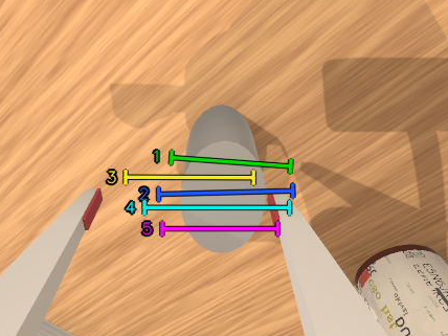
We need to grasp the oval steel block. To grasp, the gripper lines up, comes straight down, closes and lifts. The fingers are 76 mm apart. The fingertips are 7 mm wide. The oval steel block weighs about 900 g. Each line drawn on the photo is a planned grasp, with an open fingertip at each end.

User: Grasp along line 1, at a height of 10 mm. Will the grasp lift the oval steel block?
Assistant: Yes.
